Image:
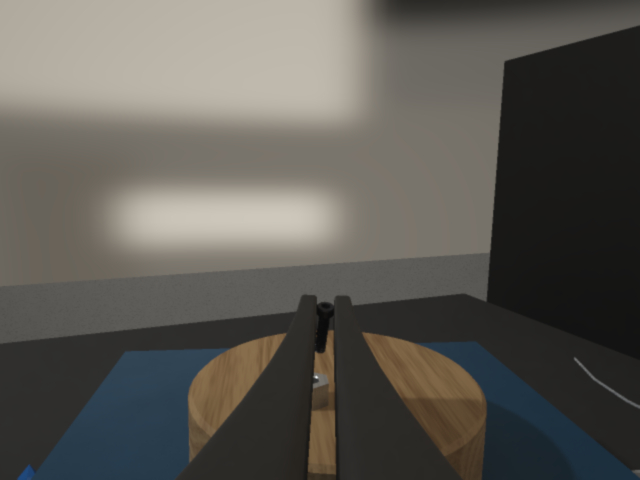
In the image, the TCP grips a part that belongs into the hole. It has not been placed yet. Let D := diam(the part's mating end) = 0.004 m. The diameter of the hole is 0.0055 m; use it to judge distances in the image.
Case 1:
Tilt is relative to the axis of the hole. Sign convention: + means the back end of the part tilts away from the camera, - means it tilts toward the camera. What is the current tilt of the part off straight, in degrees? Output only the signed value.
-16
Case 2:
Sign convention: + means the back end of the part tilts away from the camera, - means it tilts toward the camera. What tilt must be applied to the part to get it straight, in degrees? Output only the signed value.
+16
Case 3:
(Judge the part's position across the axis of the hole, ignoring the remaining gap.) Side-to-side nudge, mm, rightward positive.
-3 mm
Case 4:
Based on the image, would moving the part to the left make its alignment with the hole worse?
No
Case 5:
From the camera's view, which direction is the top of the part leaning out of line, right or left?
Right
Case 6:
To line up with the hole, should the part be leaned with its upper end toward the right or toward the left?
Its upper end should be leaned toward the left.
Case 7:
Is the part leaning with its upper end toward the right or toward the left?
Its upper end is leaning toward the right.
